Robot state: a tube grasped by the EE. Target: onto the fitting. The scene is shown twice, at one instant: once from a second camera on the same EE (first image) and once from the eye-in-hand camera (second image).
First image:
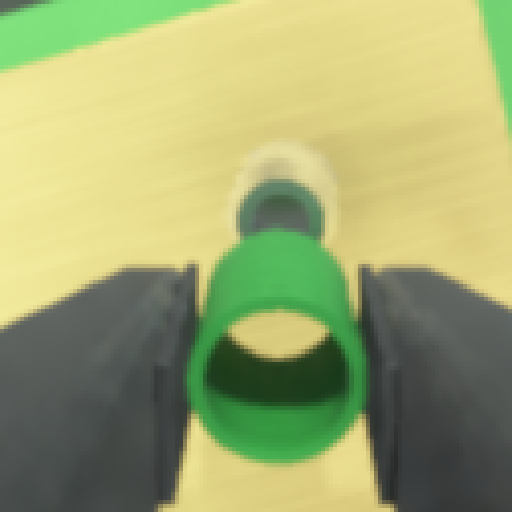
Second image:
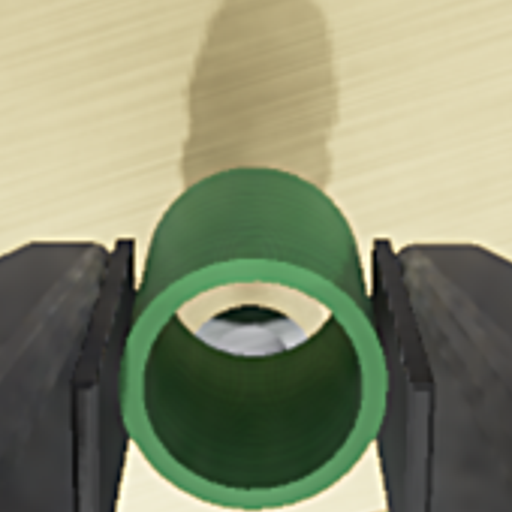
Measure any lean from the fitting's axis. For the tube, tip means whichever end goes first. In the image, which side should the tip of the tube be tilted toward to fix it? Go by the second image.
Left
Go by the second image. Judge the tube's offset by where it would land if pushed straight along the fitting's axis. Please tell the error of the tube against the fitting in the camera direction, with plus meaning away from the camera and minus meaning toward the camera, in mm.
-8.4 mm
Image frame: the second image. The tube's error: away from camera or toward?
Toward the camera.
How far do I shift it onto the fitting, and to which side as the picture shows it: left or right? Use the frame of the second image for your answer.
1.2 mm to the left
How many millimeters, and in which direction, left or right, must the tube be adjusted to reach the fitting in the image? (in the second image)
1.2 mm, left
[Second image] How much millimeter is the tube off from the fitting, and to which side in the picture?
1.2 mm to the right
